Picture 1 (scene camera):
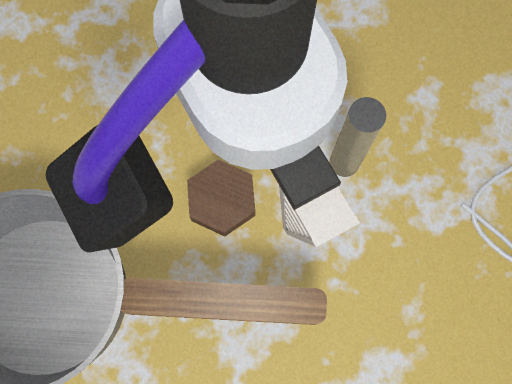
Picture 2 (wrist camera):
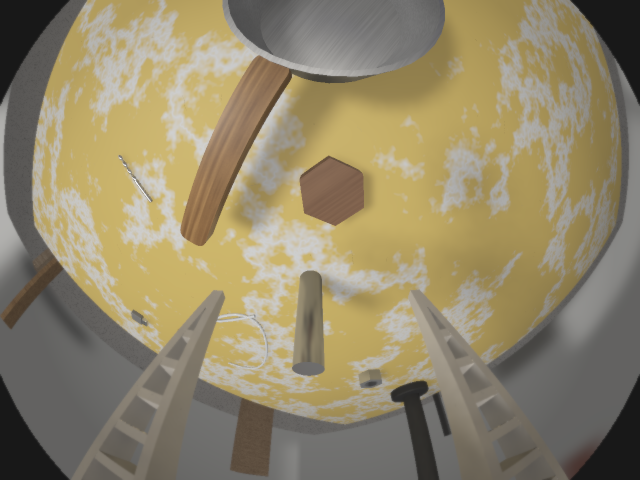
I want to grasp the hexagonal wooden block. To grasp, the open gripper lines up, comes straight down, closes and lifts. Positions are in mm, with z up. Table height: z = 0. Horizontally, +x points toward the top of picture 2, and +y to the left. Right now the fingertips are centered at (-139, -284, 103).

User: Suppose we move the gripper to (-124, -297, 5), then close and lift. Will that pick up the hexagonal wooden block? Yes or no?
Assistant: Yes

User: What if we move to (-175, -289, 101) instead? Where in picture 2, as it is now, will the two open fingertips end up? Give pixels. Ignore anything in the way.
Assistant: (251, 338) and (398, 336)

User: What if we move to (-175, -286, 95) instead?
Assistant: (248, 330) and (391, 329)

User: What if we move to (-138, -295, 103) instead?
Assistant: (244, 293) and (429, 289)

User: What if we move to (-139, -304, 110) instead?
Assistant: (263, 309) and (452, 300)

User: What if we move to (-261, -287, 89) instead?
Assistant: (274, 381) and (367, 379)

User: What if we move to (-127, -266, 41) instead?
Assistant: (228, 215) and (351, 214)

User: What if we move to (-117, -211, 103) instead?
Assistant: (105, 250) and (229, 254)
